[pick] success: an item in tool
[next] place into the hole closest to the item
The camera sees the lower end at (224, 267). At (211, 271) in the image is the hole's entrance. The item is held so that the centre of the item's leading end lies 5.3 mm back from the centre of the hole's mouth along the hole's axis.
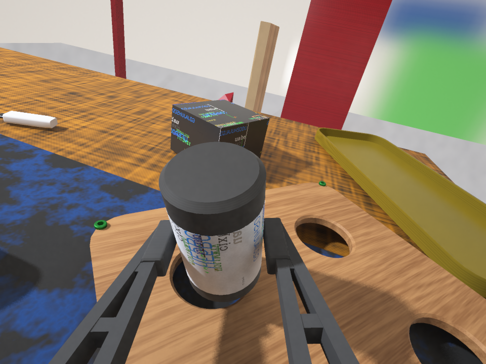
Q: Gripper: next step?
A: Swing the item's tail end 10° to the right and 13° away from the viewer, pivoting on its lower end. Move the item 5.2 mm to the left and 0.9 mm away from the viewer. Then guide it straight in.
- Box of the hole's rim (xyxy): [172, 244, 248, 307]
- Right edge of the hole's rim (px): (248, 278)
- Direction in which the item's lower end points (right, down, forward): [0.02, 0.74, 0.67]
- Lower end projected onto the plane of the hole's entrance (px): (223, 275)
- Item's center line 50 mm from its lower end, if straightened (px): (247, 163)
